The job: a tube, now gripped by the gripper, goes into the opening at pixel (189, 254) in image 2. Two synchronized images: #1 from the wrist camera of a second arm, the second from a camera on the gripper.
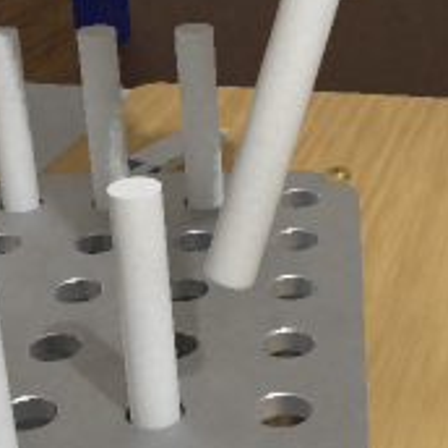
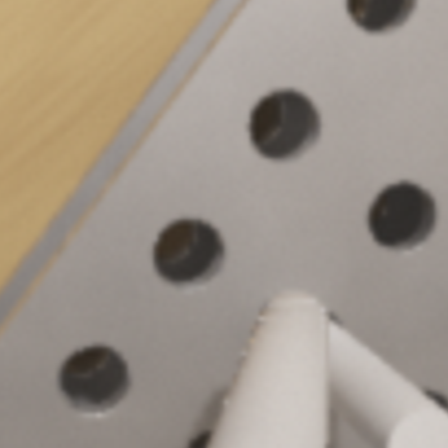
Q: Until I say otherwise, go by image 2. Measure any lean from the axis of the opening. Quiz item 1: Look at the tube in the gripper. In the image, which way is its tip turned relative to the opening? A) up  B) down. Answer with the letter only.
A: B

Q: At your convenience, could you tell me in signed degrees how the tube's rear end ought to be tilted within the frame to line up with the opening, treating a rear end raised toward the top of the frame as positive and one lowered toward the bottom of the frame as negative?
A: -5°

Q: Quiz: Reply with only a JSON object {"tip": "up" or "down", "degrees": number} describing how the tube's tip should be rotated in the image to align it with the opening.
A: {"tip": "up", "degrees": 5}

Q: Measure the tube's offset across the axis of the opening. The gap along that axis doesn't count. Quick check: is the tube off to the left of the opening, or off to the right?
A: It's off to the right.

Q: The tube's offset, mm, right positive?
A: 8 mm

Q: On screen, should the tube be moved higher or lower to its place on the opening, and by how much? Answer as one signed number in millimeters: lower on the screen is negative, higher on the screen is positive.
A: +4 mm

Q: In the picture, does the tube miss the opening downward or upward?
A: It misses downward in the picture.

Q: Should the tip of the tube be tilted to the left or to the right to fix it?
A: The tip should be tilted to the left.

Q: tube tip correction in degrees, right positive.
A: -19

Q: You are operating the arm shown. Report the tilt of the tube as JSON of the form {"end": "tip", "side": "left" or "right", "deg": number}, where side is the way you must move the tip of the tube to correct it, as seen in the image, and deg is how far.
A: {"end": "tip", "side": "left", "deg": 19}
